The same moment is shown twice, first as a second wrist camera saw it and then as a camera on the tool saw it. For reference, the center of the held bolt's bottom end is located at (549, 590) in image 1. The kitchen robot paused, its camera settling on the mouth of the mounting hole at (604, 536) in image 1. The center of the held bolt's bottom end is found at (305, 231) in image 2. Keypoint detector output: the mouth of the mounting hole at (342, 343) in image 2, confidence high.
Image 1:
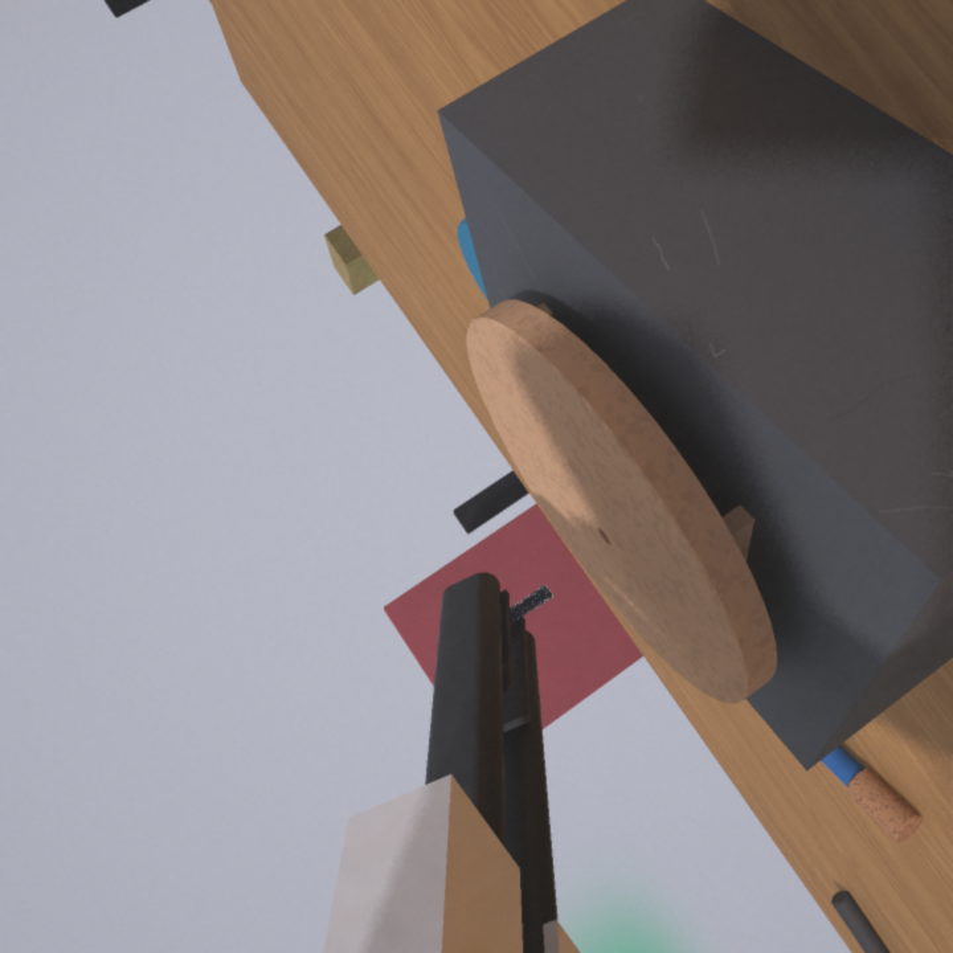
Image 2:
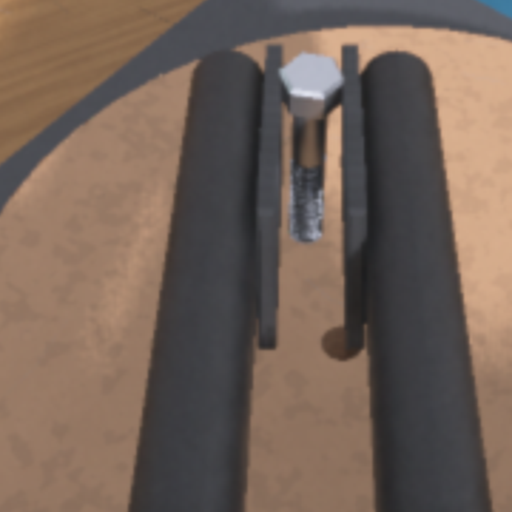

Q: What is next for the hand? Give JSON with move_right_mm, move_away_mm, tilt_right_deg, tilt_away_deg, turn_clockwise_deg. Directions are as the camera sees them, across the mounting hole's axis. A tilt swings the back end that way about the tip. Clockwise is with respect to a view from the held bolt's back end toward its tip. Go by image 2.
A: {"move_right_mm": 3.4, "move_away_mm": -1.5, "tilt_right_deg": -1, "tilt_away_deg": 0, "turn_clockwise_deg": 0}
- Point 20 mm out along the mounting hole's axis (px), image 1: (515, 598)
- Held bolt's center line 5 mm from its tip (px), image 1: (526, 605)
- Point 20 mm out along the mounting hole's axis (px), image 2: (346, 197)
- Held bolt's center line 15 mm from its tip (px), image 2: (310, 111)
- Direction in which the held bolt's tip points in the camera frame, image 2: [-0.02, 0.75, 0.66]
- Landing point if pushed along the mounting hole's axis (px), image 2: (304, 328)
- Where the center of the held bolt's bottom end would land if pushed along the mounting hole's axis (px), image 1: (608, 548)

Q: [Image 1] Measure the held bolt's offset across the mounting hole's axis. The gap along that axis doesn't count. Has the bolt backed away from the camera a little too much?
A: Yes

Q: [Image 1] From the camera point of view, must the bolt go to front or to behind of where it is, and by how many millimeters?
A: To front, 3 mm
